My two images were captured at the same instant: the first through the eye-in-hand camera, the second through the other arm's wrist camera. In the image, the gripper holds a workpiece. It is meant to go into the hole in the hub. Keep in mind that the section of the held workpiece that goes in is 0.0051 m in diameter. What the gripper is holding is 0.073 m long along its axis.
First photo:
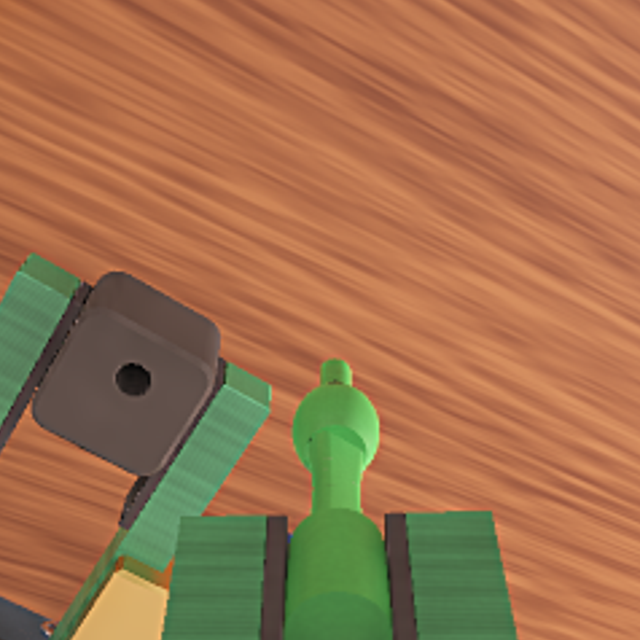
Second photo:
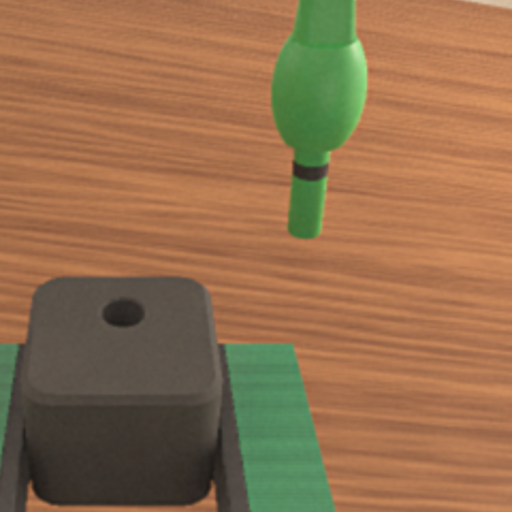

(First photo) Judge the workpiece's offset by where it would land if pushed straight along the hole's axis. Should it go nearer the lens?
No
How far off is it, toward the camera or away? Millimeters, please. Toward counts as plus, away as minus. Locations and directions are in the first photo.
+6.1 mm
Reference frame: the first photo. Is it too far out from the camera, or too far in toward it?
Too far in toward the camera, 6.1 mm.
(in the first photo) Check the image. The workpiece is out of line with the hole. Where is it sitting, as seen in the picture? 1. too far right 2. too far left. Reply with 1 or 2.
1
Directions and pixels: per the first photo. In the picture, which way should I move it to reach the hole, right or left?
left
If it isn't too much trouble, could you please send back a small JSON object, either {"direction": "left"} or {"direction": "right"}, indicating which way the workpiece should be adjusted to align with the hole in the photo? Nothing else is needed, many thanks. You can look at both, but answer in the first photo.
{"direction": "left"}
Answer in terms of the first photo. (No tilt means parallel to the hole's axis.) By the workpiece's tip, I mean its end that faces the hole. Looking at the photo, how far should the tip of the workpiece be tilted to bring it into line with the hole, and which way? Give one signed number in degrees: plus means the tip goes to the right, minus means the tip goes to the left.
-2.3°
